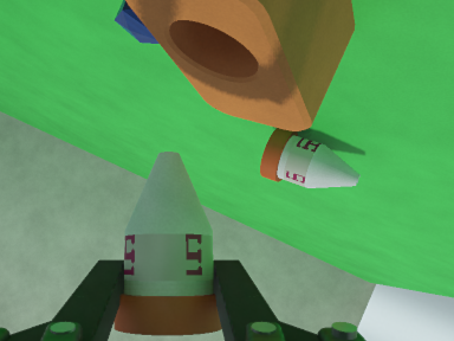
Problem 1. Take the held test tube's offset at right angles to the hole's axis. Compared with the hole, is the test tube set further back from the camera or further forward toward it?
Further back

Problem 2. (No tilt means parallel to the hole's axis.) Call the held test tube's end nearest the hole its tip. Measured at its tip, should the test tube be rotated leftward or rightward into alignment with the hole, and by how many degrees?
Rightward, 24.6°

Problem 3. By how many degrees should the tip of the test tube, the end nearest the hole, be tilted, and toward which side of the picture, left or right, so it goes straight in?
24.6° to the right

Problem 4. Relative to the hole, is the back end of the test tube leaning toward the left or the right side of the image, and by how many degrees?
Toward the right side, 24.6 degrees

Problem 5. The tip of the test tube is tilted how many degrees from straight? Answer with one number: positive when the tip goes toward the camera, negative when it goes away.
-5.9°

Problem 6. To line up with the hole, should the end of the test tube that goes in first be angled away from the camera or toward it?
toward

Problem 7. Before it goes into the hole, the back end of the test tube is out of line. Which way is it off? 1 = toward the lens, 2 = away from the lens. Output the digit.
1
